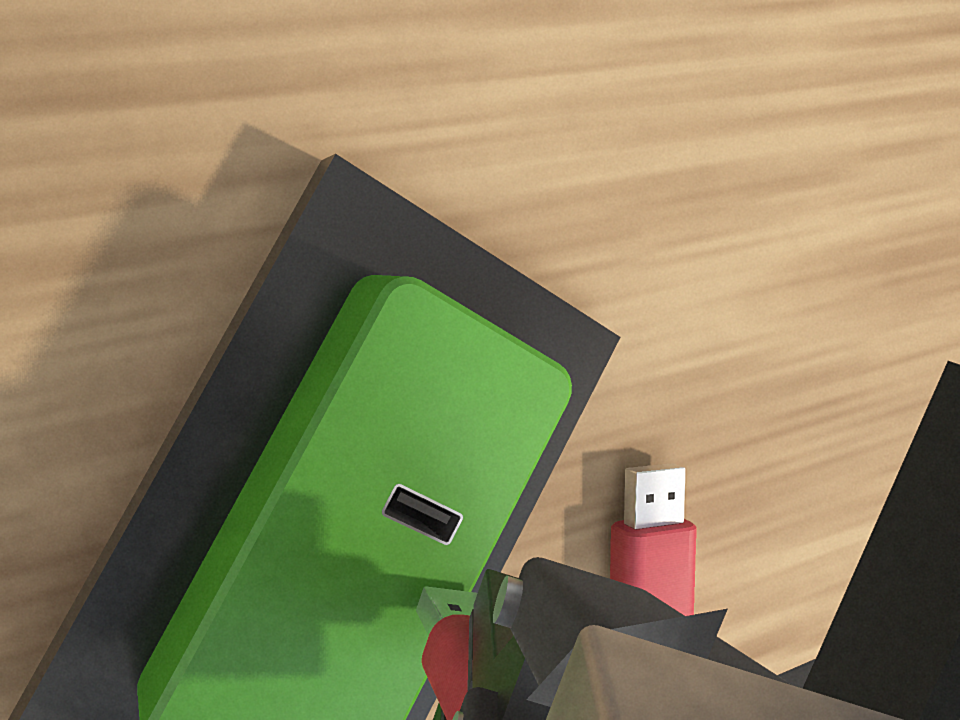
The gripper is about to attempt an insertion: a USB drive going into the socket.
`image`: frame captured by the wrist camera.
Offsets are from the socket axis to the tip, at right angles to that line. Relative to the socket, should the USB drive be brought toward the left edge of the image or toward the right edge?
It should be brought toward the left edge.

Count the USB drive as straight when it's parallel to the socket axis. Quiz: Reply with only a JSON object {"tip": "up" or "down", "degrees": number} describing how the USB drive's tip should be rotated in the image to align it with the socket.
{"tip": "down", "degrees": 11}

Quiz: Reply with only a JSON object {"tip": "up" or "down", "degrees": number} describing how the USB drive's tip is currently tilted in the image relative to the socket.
{"tip": "up", "degrees": 11}

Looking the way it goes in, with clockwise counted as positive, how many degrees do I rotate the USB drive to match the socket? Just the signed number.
+15

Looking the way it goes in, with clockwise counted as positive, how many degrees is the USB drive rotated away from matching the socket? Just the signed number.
-15

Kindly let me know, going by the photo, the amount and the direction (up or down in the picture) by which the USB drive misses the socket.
Down, 14.0 mm

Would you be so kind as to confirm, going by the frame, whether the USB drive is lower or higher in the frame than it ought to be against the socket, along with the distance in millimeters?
Lower, 14.0 mm

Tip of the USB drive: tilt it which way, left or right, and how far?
3° to the left

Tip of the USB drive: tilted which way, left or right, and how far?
3° to the right
